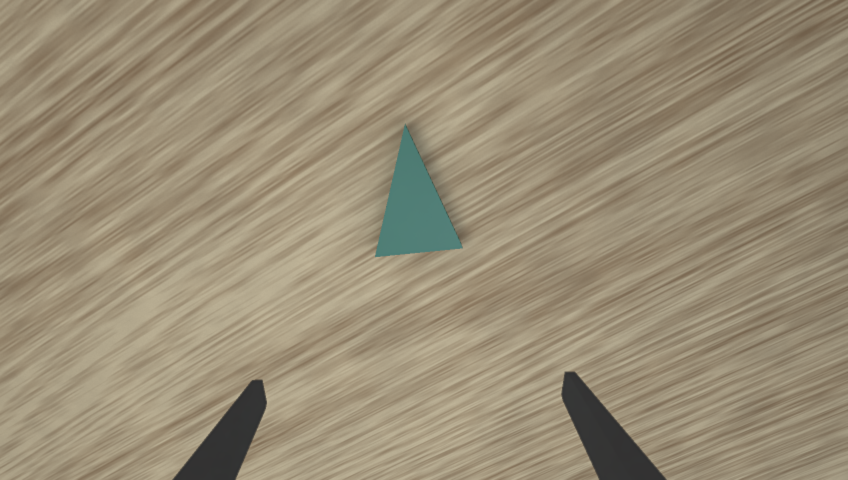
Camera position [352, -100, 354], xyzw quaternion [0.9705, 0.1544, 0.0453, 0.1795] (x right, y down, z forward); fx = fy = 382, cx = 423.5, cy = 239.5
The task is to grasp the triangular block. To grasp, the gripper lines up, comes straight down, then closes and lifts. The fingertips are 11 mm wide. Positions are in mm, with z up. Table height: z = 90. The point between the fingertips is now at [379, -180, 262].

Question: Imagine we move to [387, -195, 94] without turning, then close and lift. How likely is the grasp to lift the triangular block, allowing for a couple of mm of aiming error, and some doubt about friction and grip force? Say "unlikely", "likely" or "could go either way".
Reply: likely
